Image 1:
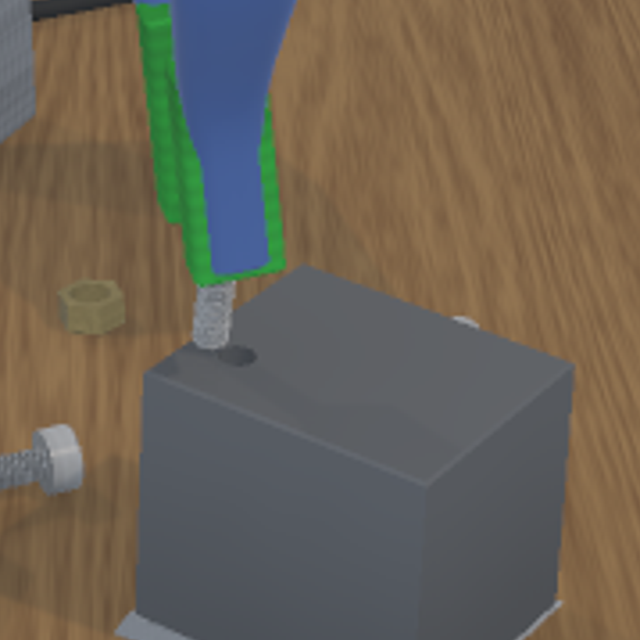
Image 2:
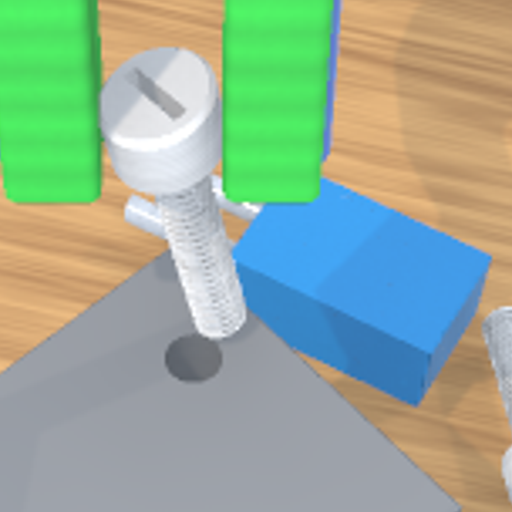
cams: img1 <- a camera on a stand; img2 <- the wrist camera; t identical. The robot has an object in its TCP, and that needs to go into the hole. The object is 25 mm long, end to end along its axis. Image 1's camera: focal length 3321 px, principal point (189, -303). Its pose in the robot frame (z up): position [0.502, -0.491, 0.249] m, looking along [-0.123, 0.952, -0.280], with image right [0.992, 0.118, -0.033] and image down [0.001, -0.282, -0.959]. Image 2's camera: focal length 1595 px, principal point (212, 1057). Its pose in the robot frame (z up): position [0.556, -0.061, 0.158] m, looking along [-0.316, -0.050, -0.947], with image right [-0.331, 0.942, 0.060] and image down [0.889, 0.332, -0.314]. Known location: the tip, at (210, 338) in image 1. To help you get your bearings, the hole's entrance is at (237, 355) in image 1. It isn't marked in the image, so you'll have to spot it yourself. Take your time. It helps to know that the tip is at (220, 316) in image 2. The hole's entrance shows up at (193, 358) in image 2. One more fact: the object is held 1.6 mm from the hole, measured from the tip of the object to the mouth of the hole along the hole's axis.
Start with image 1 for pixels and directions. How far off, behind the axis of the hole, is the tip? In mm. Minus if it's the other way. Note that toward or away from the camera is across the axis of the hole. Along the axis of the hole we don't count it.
1.6
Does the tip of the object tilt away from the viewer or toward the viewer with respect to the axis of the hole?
Away
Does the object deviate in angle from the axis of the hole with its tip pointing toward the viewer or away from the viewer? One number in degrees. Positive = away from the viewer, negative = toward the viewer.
11.6
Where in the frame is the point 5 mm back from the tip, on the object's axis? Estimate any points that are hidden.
(213, 309)
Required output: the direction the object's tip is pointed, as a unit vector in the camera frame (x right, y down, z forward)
[-0.08, 0.86, 0.51]
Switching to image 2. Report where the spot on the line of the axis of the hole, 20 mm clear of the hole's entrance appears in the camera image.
(190, 184)
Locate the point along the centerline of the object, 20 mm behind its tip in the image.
(168, 140)
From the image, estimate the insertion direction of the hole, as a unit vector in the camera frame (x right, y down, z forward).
[0.00, 0.26, 0.96]
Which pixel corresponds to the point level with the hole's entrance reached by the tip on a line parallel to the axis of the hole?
(220, 328)
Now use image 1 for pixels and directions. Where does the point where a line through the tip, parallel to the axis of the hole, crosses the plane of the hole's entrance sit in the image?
(209, 348)
